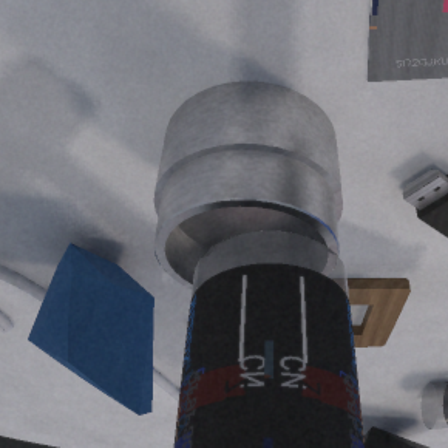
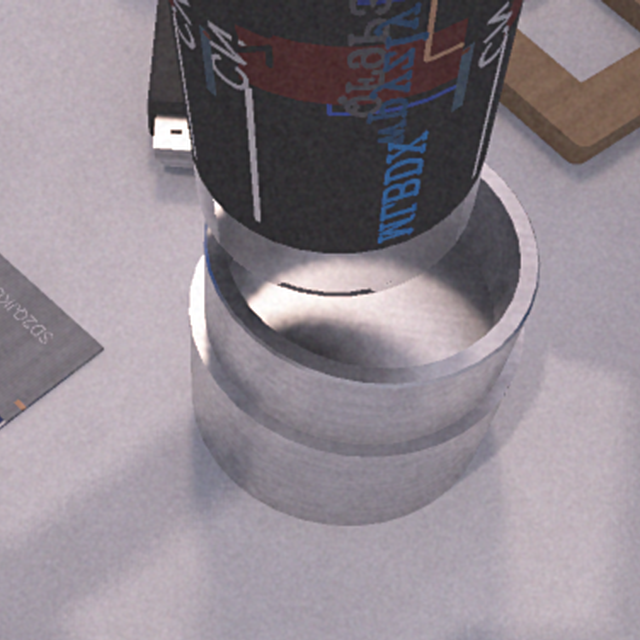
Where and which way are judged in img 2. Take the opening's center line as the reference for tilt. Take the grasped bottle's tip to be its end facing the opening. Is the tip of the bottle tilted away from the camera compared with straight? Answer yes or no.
yes
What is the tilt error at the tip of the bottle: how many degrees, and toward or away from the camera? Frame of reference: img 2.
6° away from the camera
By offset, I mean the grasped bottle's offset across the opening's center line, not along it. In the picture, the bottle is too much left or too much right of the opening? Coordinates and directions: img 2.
Too much left
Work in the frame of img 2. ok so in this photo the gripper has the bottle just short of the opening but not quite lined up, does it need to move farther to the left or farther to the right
farther to the right
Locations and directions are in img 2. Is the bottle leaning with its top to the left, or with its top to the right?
Top to the left
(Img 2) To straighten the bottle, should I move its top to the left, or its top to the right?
Top to the right
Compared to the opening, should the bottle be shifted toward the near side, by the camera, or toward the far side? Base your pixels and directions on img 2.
Toward the near side, 1.5 mm.
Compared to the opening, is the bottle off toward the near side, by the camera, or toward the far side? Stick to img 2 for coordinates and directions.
Toward the far side, 1.5 mm.
